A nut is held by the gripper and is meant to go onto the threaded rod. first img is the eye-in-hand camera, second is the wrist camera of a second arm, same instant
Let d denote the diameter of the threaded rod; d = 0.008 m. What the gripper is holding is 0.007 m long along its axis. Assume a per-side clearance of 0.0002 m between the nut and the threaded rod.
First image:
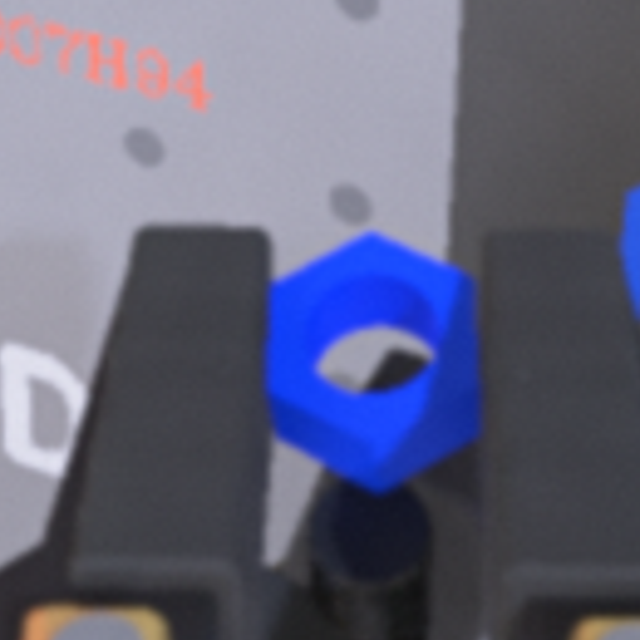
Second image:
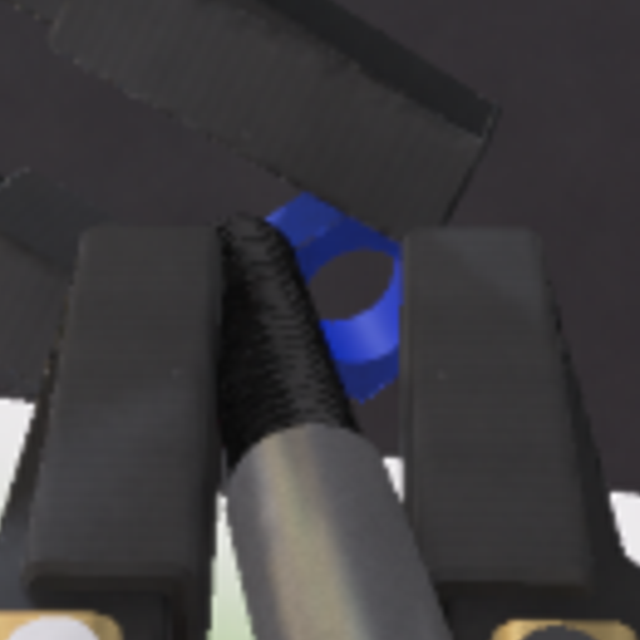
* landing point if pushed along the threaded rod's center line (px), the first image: [378, 390]
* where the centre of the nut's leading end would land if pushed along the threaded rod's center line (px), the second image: [361, 309]
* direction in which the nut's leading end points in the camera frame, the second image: [0.18, 0.21, -0.96]
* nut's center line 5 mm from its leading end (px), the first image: [373, 347]

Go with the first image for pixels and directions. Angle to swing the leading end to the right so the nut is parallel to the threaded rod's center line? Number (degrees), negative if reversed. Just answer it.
-3
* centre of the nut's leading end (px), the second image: [360, 306]
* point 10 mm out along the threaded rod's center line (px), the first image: [369, 448]

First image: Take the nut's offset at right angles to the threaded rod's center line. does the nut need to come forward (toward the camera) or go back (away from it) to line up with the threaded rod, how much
forward, 9 mm

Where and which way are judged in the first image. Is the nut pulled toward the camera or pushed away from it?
pushed
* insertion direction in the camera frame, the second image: [0.13, 0.25, -0.96]
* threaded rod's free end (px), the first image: [369, 527]
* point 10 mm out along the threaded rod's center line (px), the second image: [221, 206]
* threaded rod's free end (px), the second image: [239, 265]
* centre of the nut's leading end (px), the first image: [378, 386]
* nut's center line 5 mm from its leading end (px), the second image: [344, 277]

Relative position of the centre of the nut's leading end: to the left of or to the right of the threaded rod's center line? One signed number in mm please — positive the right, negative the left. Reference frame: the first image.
1

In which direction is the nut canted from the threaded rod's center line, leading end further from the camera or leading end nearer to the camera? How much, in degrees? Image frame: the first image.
1° further

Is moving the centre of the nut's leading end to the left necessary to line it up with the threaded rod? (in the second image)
yes

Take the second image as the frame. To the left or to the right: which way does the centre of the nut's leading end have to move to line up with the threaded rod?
left

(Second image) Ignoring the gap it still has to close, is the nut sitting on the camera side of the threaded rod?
No

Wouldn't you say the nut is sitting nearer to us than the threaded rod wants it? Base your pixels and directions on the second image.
No
